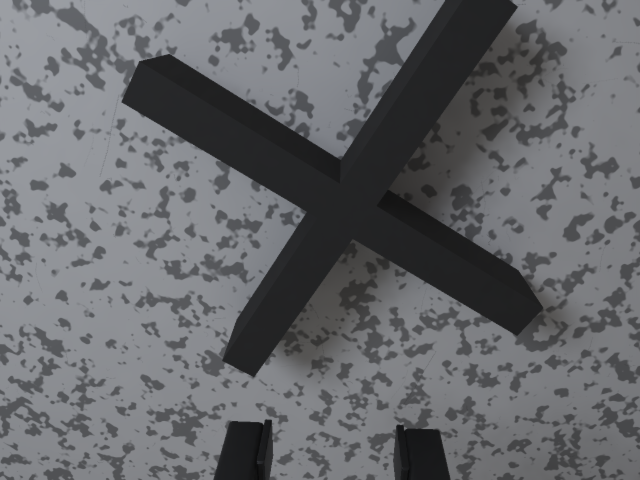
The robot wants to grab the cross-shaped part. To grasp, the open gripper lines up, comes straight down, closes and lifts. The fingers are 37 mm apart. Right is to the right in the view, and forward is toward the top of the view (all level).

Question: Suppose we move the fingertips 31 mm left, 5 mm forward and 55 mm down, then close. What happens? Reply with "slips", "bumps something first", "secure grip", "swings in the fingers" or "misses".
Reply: secure grip

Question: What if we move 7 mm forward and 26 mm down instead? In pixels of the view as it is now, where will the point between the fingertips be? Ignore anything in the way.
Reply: (335, 367)

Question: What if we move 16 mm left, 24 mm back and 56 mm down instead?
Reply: (297, 381)
